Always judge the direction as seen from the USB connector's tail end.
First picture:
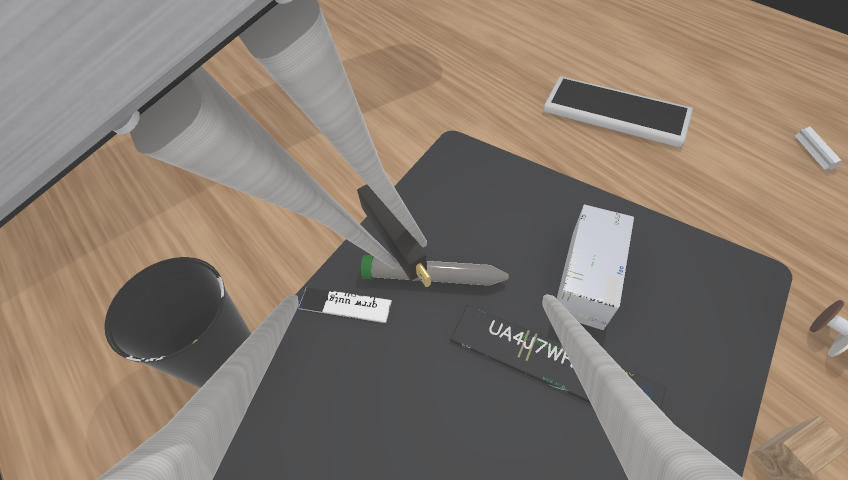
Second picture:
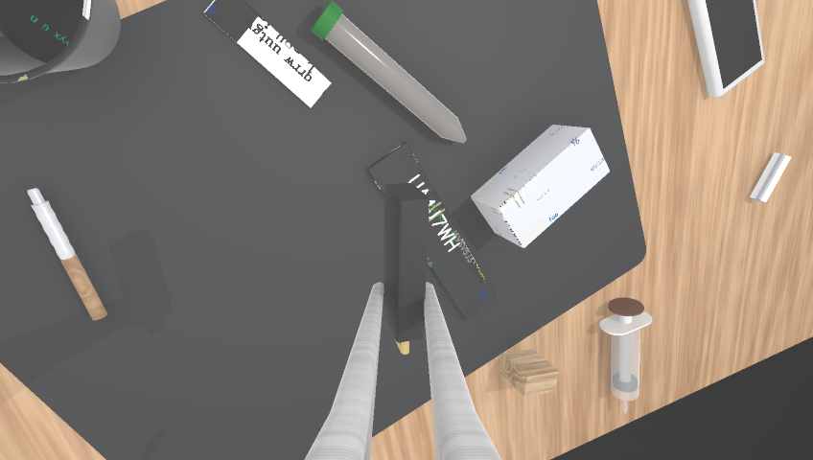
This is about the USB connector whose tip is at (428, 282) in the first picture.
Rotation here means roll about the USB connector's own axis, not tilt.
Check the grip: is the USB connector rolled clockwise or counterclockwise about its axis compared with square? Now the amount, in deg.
Counterclockwise, 17.0°
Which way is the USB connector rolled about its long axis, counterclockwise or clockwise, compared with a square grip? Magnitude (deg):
Counterclockwise, 17.0°
